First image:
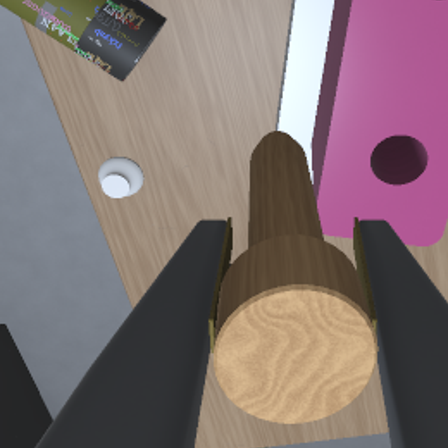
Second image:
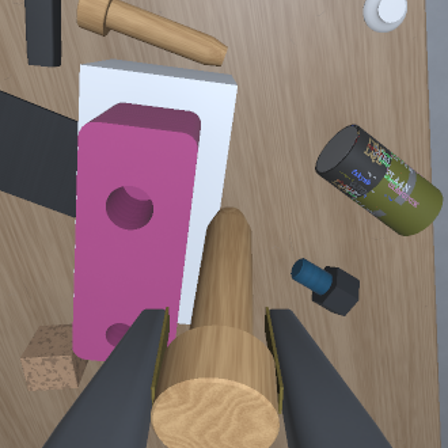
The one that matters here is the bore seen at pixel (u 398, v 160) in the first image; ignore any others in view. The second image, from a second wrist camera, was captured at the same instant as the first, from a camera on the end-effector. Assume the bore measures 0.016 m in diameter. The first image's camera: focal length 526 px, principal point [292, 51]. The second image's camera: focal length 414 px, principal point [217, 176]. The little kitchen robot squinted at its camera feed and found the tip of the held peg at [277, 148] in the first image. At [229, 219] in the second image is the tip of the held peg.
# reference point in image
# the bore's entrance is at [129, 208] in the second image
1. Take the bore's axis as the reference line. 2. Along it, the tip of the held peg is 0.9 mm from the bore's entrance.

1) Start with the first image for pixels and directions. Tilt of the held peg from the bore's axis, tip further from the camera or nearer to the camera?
Further
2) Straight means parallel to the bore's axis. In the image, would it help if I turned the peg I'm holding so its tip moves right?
Yes
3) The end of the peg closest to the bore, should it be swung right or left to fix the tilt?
It should be swung right.
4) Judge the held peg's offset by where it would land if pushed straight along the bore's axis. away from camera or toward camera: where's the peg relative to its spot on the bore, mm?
toward camera, 8.8 mm
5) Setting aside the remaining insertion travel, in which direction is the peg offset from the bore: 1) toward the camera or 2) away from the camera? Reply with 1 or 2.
1
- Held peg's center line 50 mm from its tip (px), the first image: [287, 261]
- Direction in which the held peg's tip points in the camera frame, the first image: [-0.07, -0.23, 0.97]
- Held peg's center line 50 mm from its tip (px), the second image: [221, 332]
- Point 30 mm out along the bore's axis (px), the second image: [108, 251]
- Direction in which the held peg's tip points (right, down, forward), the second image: [0.07, -0.42, 0.91]
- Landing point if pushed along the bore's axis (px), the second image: [229, 218]
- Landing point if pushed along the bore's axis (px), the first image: [277, 146]
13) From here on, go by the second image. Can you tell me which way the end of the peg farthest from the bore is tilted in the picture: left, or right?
Left
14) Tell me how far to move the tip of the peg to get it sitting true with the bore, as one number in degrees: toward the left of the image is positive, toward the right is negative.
3°
